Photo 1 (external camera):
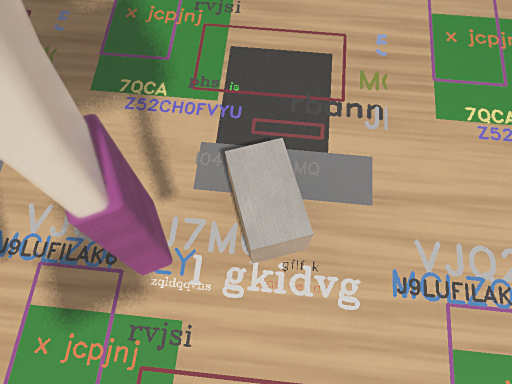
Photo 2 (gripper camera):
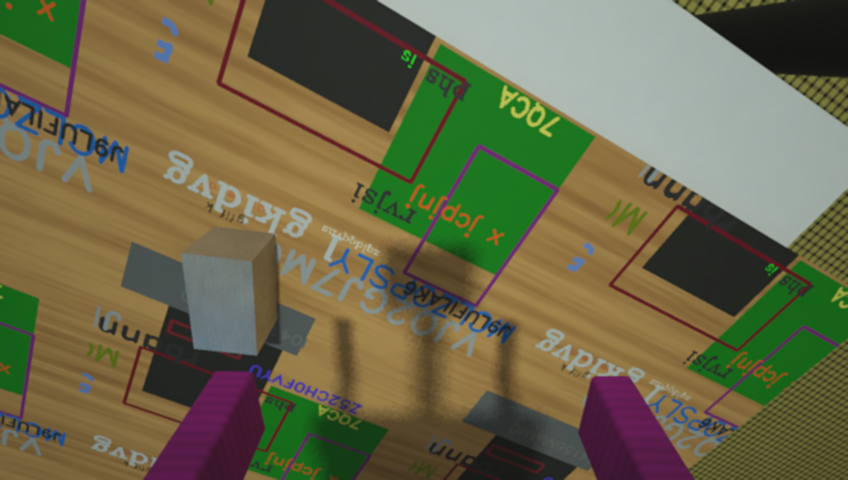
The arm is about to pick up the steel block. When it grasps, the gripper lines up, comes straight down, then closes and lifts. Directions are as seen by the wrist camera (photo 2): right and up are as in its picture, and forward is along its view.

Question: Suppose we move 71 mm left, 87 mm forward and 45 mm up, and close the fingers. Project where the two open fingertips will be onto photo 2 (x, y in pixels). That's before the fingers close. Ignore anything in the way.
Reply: [182, 224] and [349, 226]

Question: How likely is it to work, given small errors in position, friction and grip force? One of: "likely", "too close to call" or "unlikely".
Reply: unlikely

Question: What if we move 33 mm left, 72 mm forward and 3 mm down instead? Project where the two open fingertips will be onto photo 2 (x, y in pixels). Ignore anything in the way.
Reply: [250, 337] and [433, 339]

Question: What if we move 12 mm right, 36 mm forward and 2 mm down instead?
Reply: [342, 363] and [574, 366]
